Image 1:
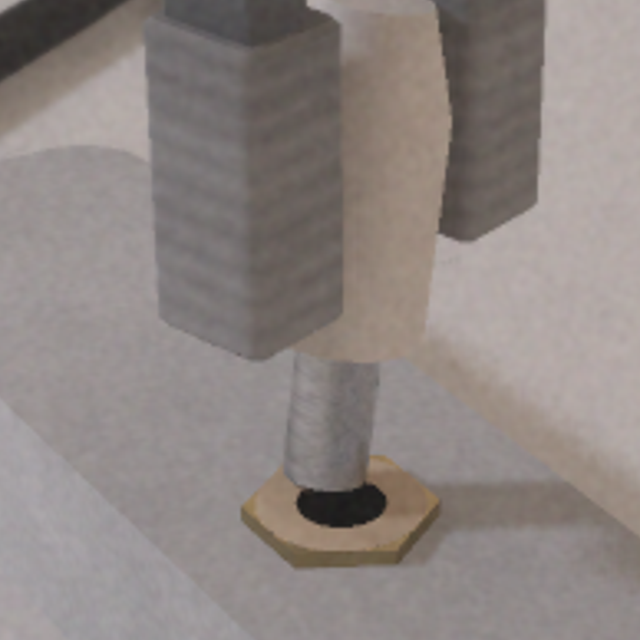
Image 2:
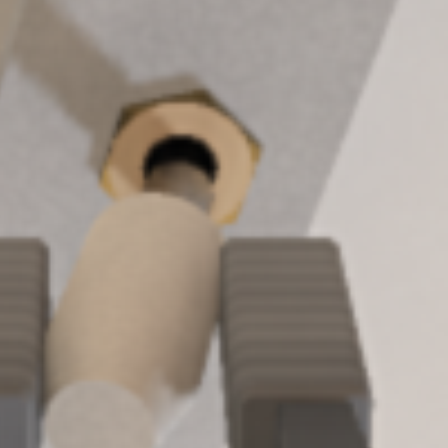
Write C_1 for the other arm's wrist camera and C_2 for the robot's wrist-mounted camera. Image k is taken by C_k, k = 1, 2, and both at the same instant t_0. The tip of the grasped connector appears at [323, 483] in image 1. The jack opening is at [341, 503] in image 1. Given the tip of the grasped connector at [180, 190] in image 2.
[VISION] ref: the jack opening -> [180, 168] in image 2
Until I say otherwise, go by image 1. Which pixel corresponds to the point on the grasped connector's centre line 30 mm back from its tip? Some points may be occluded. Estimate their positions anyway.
[374, 39]
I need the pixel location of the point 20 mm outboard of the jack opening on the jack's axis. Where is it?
[340, 231]
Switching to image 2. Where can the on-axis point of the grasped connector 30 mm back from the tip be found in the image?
[107, 405]
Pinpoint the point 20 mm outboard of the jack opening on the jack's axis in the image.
[187, 298]
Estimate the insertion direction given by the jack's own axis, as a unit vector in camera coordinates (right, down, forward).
[0.00, -0.39, 0.92]
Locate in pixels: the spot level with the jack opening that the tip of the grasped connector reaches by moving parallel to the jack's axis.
[179, 185]
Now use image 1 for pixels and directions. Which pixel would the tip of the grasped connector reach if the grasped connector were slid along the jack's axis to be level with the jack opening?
[324, 494]
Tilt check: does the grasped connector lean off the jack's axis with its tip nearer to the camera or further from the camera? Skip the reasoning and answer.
nearer
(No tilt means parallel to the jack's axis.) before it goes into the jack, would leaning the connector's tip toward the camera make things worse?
yes
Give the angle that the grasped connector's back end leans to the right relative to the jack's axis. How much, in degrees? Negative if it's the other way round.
+6.2
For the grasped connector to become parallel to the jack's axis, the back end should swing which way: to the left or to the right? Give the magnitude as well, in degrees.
left, 6.2 degrees
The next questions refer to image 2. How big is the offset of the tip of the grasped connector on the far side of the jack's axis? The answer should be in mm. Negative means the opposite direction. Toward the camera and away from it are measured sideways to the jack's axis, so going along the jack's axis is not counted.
+1.5
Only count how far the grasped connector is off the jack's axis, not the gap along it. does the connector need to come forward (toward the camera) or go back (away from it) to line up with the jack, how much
forward, 1.5 mm
